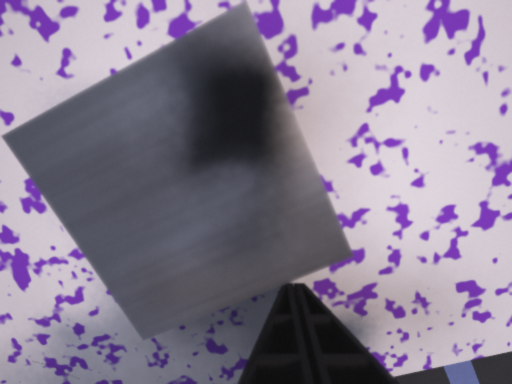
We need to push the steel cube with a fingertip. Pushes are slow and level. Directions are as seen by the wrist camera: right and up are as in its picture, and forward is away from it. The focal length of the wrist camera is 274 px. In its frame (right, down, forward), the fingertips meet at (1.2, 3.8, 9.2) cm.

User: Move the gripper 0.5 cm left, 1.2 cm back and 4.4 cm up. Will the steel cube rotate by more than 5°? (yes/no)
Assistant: yes

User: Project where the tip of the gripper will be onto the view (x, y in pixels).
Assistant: (280, 173)

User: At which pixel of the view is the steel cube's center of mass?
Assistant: (209, 173)
